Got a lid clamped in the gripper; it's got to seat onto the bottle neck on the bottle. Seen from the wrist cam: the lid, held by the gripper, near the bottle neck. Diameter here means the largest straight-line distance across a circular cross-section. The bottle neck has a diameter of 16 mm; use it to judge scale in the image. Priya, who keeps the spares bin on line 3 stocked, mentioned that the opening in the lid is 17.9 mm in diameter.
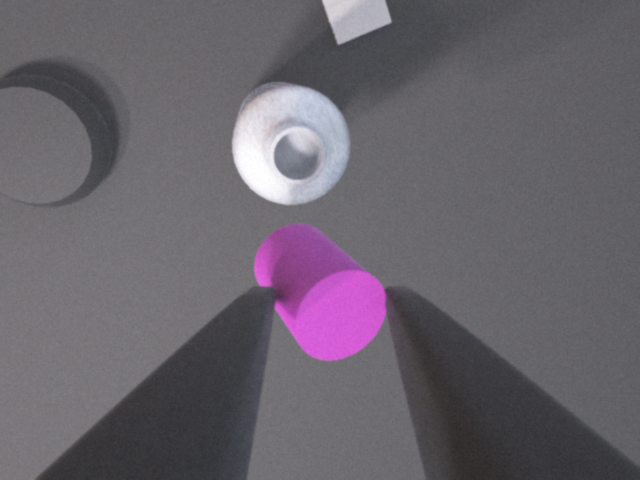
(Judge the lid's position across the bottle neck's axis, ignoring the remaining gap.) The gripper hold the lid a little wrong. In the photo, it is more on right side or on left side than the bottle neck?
Left side

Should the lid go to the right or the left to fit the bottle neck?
It should go to the right.

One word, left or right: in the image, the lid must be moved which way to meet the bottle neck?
right

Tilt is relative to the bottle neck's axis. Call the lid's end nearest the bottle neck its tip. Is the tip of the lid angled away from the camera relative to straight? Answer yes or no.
no

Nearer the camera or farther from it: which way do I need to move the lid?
Nearer the camera.

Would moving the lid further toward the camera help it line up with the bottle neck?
Yes

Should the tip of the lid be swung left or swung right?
It should be swung right.

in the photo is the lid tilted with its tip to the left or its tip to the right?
left

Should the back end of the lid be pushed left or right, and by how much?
Left, 14°
